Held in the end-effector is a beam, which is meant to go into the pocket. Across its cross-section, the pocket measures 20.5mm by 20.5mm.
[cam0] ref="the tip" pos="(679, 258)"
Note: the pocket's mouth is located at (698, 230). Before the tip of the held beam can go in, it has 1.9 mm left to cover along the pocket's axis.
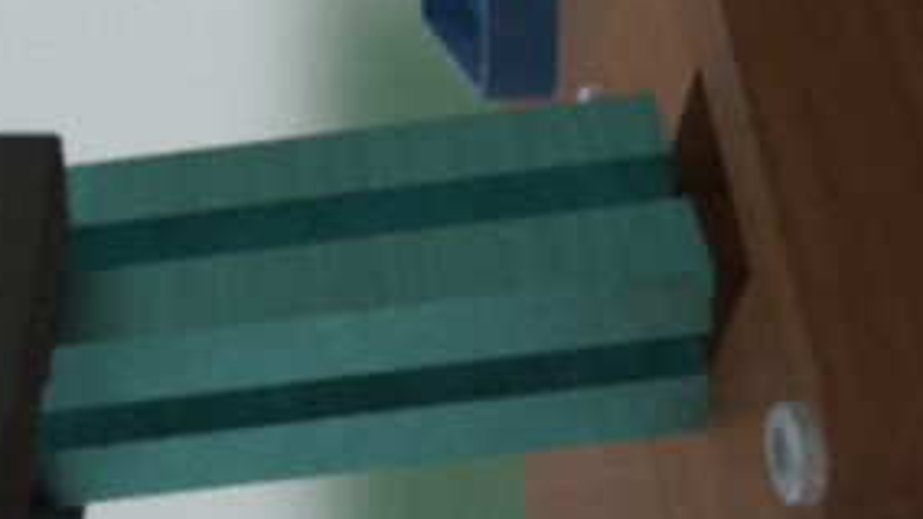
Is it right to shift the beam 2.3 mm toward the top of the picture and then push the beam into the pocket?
Not yet. Tilt the beam's back end 6 deg toward the top of the picture and 5 deg to the near side, pivoting on its tip. Twist it 11 deg clockwise, as seen from its back end. Then make that move, and push it straight in.
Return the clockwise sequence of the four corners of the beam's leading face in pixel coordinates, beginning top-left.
(652, 91), (712, 267), (706, 431), (651, 251)
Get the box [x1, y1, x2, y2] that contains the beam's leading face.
[651, 91, 712, 431]
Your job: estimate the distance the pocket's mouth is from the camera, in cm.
15.1 cm
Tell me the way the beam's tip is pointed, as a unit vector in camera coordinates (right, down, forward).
[0.99, -0.13, -0.04]
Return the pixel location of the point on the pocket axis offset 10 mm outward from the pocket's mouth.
(581, 232)
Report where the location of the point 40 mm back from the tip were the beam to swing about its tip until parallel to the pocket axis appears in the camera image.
(203, 265)
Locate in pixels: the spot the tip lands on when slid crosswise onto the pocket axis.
(676, 231)
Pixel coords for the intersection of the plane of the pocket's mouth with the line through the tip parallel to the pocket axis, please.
(701, 258)
